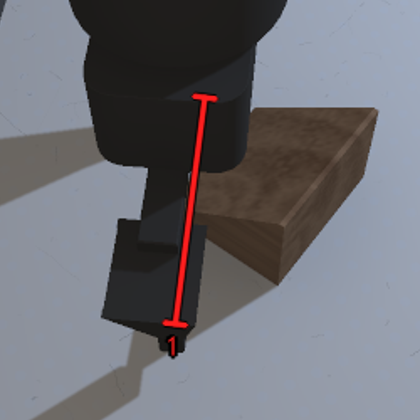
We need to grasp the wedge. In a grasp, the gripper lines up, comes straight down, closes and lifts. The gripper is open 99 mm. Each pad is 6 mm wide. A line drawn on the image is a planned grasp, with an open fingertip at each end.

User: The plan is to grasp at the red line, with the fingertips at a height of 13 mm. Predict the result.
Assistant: It slips out of the fingers as they lift.
